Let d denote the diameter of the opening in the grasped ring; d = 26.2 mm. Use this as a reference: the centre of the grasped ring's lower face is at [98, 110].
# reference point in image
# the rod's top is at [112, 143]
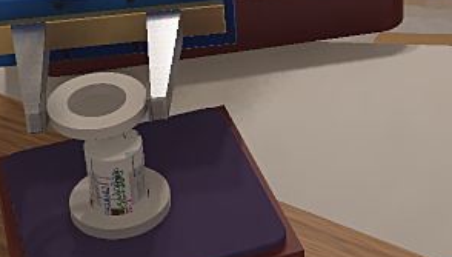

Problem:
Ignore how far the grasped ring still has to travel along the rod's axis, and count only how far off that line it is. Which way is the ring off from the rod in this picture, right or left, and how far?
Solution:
Left, 4.4 mm
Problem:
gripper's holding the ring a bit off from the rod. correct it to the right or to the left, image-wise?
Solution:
to the right
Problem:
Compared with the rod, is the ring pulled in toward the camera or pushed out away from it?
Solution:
Pushed out
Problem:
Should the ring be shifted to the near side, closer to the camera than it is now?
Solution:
Yes
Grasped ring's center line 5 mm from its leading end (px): [97, 101]
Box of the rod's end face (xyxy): [83, 126, 141, 160]
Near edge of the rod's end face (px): [115, 160]
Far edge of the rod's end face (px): [110, 126]
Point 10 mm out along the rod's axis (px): [110, 124]
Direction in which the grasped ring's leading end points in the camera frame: [0.05, 0.89, 0.46]
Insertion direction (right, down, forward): [0.05, 0.89, 0.46]
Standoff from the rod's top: 3.2 mm
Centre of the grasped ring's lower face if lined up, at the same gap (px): [112, 137]
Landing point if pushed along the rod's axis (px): [99, 116]
